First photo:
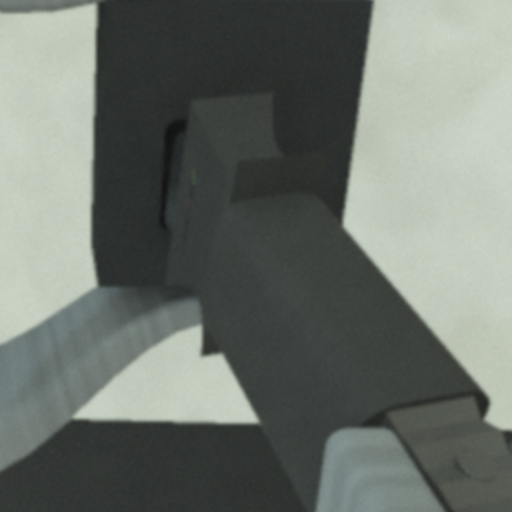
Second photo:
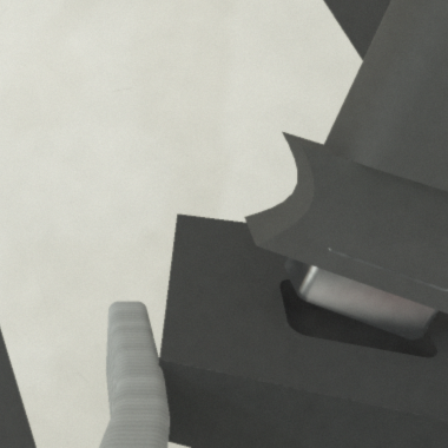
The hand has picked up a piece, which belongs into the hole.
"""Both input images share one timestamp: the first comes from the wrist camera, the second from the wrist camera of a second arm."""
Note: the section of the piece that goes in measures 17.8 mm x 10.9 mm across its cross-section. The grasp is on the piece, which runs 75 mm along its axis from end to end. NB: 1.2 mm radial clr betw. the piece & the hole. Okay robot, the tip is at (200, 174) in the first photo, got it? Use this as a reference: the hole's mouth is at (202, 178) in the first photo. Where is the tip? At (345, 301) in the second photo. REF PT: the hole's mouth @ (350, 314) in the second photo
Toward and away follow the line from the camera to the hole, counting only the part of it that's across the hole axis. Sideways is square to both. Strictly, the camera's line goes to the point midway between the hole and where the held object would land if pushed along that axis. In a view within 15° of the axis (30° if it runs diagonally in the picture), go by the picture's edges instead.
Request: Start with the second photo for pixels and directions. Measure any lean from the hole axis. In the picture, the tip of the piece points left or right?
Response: left
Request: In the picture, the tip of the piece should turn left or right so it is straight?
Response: right
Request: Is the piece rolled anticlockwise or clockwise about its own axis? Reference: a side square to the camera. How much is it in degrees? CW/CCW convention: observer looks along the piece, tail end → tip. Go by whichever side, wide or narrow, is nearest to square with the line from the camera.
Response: 27° anticlockwise
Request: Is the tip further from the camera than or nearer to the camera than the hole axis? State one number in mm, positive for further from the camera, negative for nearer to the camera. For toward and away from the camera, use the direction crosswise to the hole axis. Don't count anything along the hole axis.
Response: -2
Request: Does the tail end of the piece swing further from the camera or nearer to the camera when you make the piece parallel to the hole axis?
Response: Nearer
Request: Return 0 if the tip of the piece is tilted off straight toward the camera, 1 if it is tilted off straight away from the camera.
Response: 0
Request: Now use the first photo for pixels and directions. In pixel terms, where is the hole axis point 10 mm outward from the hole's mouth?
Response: (215, 200)
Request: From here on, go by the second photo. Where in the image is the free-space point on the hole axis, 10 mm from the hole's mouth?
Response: (367, 264)
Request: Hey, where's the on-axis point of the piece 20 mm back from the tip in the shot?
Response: (407, 188)
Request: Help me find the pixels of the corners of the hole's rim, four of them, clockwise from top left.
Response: (277, 277), (406, 297), (443, 361), (289, 332)
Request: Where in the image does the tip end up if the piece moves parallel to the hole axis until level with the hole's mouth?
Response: (340, 316)
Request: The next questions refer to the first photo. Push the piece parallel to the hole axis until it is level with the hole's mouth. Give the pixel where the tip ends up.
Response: (196, 167)
